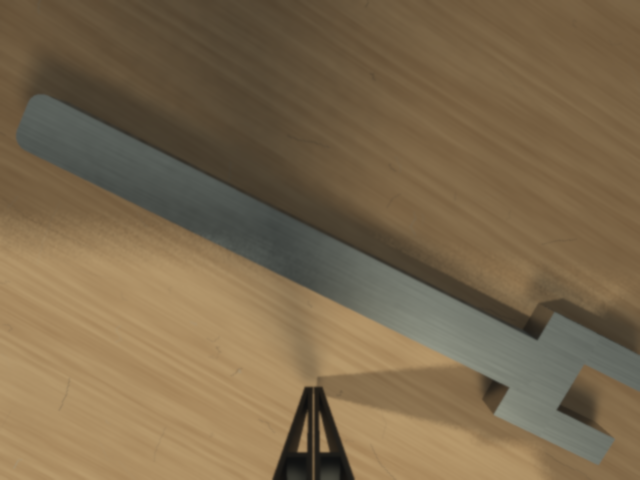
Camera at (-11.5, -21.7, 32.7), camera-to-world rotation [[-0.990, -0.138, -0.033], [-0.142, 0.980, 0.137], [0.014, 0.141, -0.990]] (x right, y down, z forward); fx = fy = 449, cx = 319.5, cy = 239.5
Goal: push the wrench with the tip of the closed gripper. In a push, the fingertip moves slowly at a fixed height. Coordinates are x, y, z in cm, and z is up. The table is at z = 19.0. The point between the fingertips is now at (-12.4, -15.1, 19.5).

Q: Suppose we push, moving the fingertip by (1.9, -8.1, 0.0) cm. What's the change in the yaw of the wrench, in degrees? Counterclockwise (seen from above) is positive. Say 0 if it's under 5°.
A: -23

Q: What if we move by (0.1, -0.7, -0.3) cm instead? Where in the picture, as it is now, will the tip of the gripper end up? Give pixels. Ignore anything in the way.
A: (312, 369)
